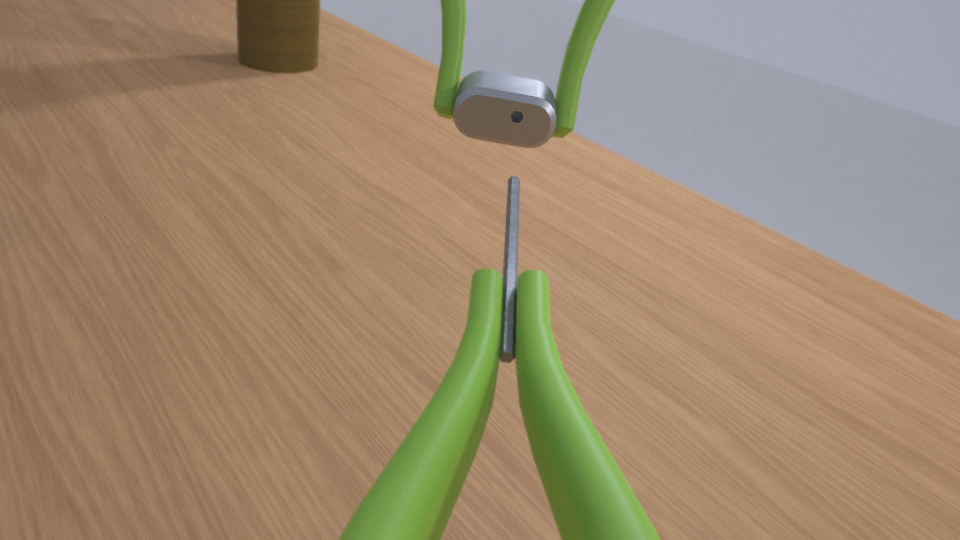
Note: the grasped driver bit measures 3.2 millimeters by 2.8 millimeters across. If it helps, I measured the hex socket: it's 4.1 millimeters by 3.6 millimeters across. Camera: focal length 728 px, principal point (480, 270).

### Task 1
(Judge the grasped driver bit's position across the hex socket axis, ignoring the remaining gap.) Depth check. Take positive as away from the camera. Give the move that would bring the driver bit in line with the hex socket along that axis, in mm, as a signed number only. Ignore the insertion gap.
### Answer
-6.7

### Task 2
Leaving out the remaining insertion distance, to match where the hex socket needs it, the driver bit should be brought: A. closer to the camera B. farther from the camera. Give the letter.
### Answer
A

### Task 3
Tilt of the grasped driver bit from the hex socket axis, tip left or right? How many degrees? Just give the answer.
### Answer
0°

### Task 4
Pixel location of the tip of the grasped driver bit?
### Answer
(514, 180)

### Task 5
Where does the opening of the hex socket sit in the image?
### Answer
(516, 116)

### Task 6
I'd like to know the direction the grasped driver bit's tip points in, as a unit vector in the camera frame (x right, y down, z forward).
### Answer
[0.06, -0.56, 0.83]

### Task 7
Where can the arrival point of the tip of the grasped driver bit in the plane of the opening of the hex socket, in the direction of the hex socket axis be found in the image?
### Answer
(515, 137)

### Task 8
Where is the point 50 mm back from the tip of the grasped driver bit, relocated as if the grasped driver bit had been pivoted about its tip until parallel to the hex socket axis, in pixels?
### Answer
(510, 287)
